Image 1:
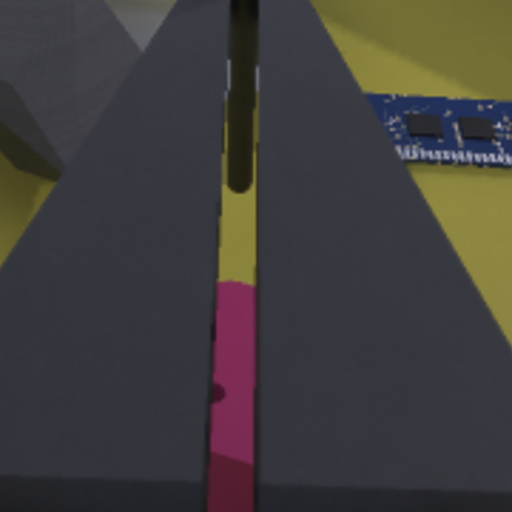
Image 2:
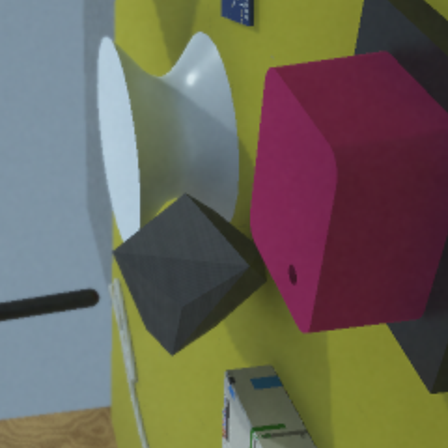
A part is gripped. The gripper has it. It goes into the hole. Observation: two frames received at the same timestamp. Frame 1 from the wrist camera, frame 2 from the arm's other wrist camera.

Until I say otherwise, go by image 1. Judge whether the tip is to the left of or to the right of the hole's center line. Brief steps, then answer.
Tip at [239, 191], hole at [211, 392]
Gap along the axis ≈ 42.5 mm
Pushed straight in, it lands at [222, 402]
Its miss has a component of 11.7 px right
Scale that way ≈ 5.99 px/mm
Offset = 11.7 / 5.99 = 2.0 mm
Answer: right
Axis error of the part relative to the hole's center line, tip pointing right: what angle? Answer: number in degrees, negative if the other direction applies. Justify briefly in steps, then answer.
Tip at [239, 191]
30 mm back along its center line: [244, 17]
If it were straight, that would be at [252, 19]
The difference has a component of 8.4 px left
At about 6.91 px/mm, that's 8.4 / 6.91 = 1.2 mm
Its tail end leans asin(1.2 / 30) = 2° that way, so its tip points right
Answer: 2
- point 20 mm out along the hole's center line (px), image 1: [218, 297]
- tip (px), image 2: [99, 296]
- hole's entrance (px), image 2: [292, 274]
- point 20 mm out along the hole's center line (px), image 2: [200, 286]
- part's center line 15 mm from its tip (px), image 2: [31, 307]
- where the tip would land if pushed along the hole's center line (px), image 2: [296, 270]
